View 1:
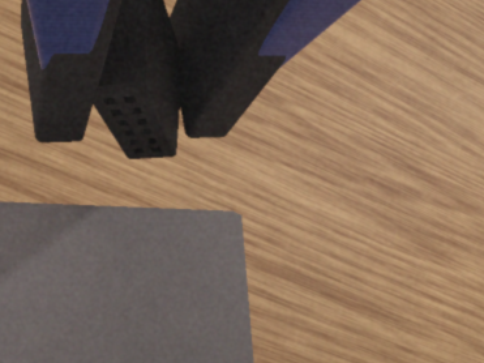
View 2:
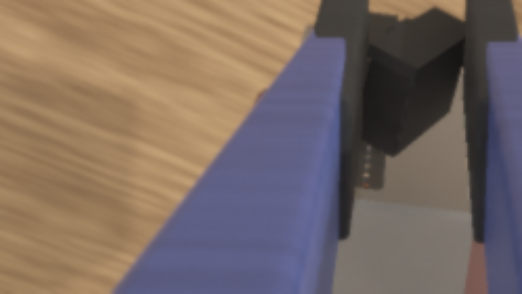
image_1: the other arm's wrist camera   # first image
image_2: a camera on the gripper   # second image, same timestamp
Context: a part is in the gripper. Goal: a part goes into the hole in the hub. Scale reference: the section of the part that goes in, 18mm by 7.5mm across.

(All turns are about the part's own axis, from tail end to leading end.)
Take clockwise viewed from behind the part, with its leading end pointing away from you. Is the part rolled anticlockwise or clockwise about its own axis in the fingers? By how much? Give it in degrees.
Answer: 29° clockwise
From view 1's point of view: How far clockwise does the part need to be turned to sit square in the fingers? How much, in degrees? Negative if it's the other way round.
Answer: 29
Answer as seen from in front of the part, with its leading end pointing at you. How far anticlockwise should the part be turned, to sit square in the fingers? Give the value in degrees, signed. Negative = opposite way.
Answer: -29
